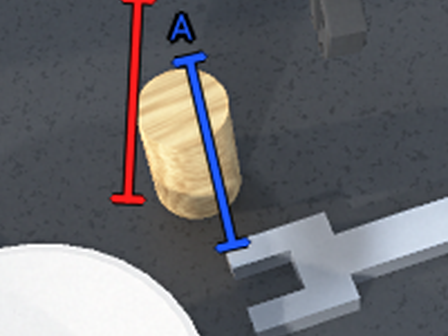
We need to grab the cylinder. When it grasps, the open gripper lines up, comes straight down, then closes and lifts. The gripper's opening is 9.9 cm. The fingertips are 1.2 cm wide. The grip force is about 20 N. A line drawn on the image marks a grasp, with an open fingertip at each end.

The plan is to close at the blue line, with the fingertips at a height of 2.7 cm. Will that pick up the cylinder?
Yes.
